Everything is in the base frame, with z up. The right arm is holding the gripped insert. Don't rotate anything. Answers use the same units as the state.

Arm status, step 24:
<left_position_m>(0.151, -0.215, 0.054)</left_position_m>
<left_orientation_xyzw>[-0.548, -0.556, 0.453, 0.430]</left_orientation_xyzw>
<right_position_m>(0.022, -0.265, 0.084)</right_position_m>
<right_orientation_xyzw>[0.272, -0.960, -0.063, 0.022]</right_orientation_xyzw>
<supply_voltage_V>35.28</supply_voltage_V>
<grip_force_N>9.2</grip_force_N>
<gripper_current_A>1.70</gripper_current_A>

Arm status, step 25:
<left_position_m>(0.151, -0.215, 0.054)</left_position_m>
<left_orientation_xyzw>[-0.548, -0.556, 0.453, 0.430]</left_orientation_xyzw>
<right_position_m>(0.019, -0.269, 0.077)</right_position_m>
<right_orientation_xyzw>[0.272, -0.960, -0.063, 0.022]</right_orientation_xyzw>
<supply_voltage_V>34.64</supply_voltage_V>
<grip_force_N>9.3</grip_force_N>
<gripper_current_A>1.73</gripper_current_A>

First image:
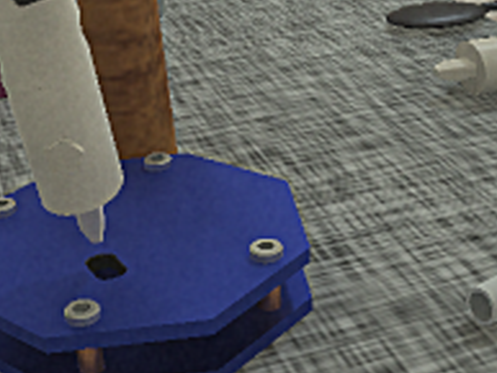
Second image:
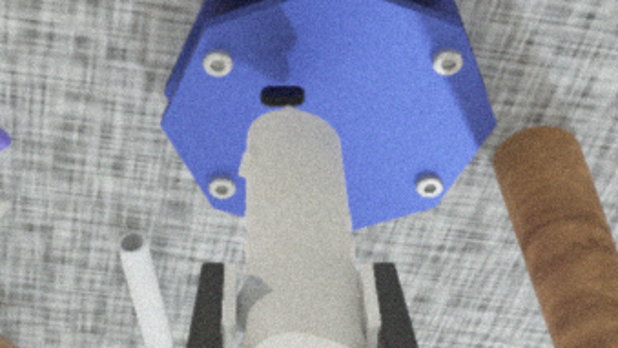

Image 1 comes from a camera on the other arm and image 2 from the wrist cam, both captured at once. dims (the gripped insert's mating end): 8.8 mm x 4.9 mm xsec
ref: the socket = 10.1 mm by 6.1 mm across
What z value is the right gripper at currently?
0.077

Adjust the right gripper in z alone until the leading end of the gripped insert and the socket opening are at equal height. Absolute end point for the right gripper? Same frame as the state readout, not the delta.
(0.019, -0.269, 0.071)
